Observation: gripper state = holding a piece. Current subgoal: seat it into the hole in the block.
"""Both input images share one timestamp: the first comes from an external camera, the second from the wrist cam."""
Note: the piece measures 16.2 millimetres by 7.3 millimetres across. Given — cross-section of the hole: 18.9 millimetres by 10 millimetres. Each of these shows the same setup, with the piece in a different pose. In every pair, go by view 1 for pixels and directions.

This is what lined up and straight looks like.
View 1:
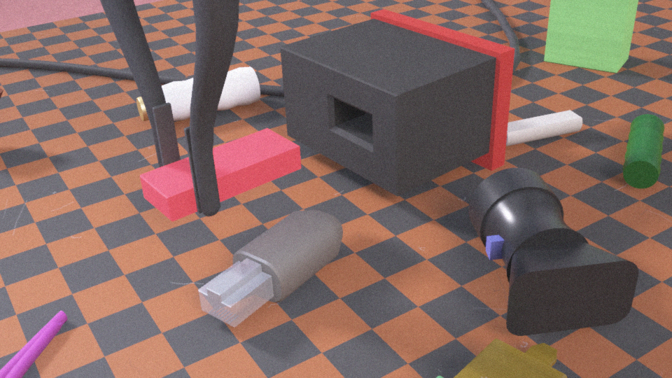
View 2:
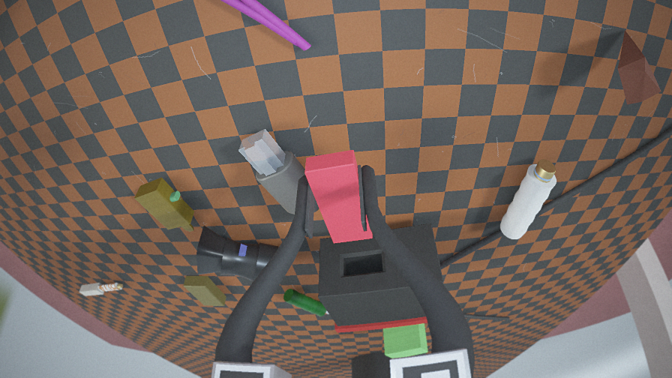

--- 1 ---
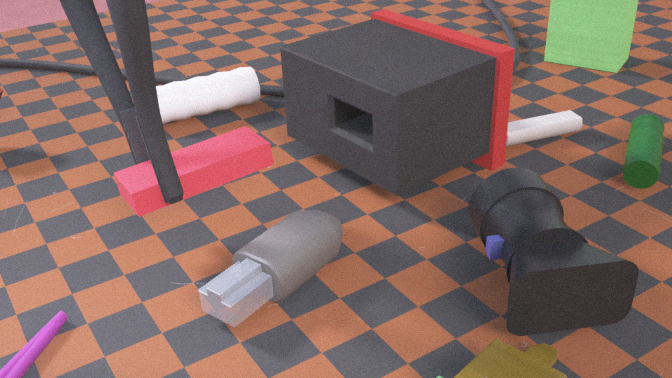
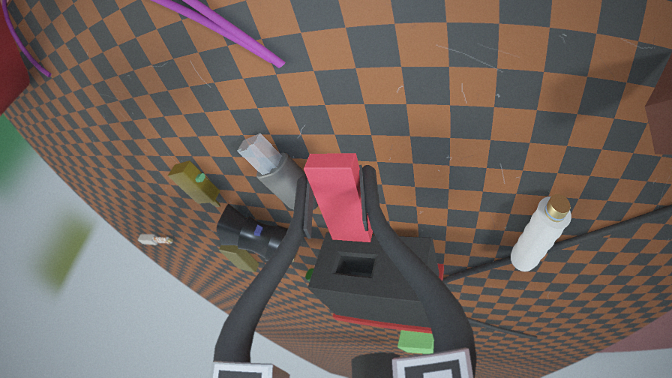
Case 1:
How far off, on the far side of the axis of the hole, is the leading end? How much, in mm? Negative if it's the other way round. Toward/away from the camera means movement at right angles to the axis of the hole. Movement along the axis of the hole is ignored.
8
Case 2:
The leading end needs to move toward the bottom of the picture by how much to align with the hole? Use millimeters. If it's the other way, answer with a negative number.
3
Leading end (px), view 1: (260, 144)
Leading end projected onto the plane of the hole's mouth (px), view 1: (333, 117)
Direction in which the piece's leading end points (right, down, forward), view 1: [0.84, -0.35, 0.42]
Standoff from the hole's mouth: 28 mm

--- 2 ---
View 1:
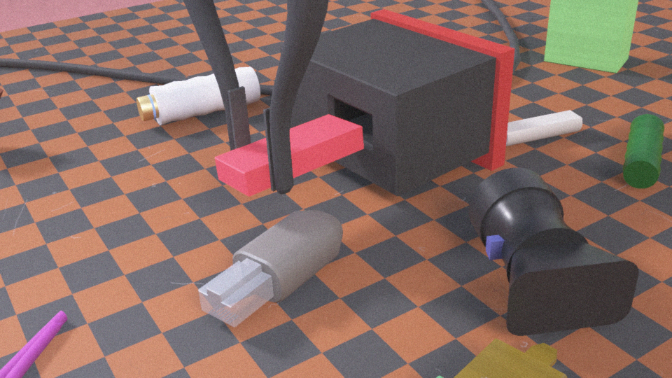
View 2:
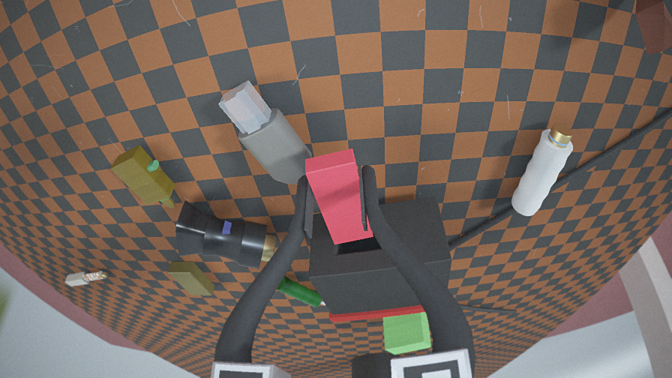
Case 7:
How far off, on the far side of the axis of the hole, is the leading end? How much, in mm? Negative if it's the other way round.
-1
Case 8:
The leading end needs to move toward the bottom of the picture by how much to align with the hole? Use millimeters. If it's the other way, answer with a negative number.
-2
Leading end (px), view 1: (346, 130)
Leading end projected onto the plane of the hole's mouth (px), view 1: (353, 127)
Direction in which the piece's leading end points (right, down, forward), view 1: [0.78, -0.35, 0.52]
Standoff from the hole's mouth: 3 mm

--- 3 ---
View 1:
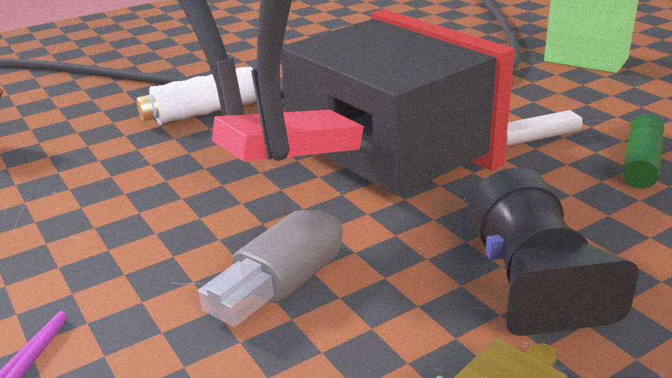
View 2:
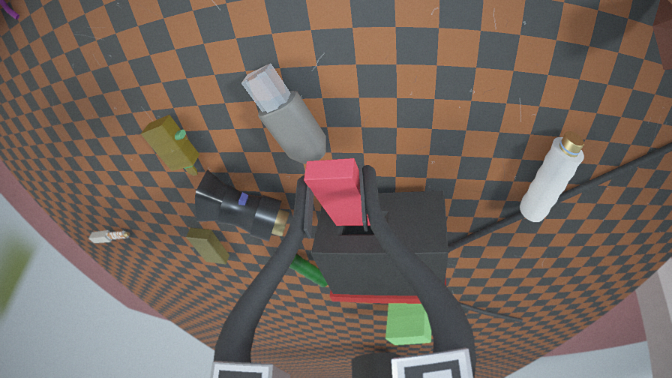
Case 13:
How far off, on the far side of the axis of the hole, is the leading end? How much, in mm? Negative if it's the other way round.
-2
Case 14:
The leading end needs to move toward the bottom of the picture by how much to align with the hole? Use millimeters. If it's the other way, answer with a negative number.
-1
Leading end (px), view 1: (345, 129)
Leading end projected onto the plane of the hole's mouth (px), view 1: (355, 124)
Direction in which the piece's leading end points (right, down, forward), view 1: [0.76, -0.12, 0.64]
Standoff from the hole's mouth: 4 mm

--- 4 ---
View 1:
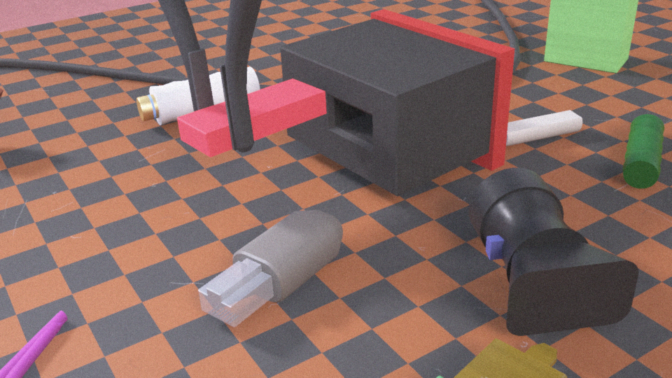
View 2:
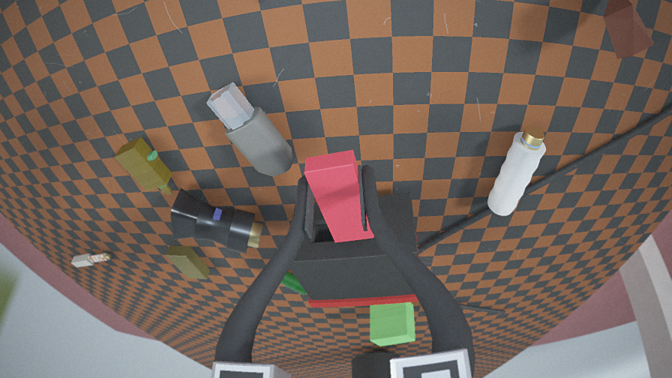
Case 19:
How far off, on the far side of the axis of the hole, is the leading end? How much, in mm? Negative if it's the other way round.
5
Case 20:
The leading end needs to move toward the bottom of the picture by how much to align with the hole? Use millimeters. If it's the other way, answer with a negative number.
12
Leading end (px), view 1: (310, 95)
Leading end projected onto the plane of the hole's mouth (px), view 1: (327, 89)
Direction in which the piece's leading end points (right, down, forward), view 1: [0.76, -0.35, 0.54]
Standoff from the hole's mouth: 7 mm

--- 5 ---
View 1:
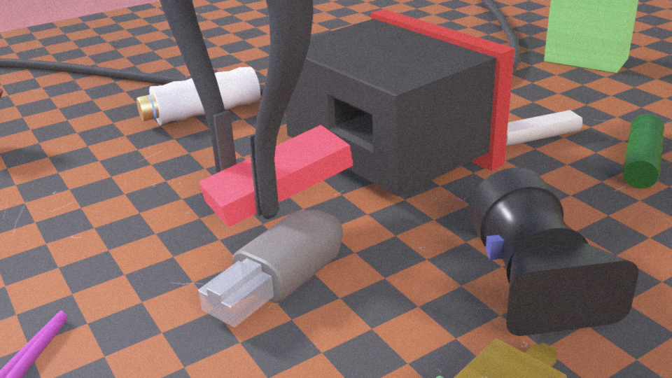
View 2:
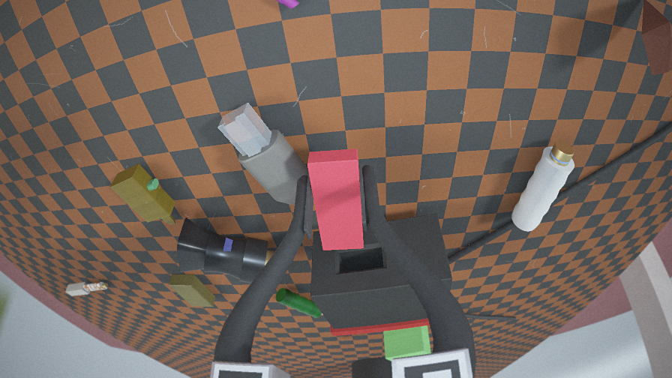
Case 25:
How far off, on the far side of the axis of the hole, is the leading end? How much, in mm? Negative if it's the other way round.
-3
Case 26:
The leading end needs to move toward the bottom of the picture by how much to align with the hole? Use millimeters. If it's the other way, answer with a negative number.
-5
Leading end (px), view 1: (337, 144)
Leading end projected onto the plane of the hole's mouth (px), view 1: (360, 135)
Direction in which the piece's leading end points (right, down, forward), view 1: [0.83, -0.42, 0.35]
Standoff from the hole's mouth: 9 mm
